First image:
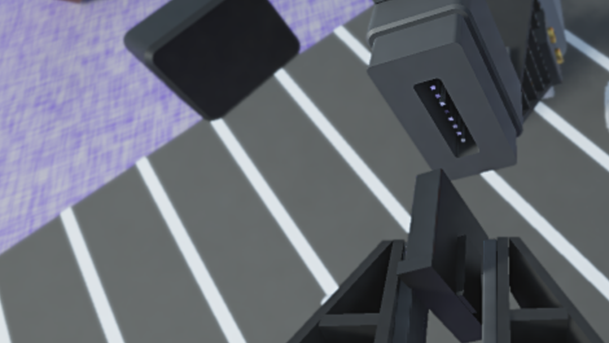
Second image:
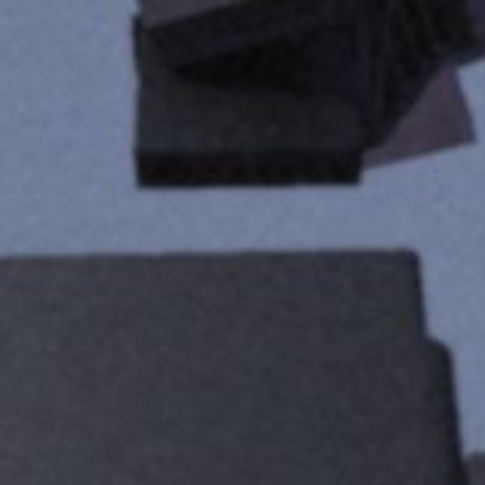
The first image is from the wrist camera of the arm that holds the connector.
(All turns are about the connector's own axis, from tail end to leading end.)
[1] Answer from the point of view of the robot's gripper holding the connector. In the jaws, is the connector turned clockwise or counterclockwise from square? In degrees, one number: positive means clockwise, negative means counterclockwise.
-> -20
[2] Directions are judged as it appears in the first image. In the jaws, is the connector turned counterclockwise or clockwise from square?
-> counterclockwise
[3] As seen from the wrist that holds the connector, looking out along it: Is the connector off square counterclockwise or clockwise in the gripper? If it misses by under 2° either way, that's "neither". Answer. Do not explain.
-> counterclockwise
